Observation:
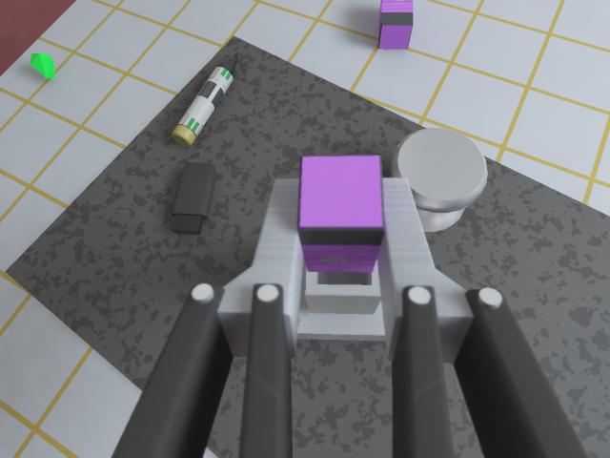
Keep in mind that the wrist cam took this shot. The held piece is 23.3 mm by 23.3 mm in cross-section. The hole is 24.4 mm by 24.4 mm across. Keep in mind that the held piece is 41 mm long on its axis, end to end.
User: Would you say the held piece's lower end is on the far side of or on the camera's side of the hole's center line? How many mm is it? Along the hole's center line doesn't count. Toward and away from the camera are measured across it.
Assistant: 4 mm to the camera's side

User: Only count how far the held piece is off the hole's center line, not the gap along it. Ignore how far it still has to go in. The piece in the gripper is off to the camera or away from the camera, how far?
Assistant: To the camera, 4 mm.

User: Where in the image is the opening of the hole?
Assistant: (343, 258)

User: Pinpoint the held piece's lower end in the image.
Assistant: (339, 242)

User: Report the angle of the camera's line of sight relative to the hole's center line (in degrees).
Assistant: 18

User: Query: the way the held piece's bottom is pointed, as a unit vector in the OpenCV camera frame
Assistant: [0.08, 0.38, 0.92]

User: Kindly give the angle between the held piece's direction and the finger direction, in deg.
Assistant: 66

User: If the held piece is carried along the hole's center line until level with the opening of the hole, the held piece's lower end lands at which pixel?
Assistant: (338, 266)

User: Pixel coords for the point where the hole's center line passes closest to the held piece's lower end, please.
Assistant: (345, 232)
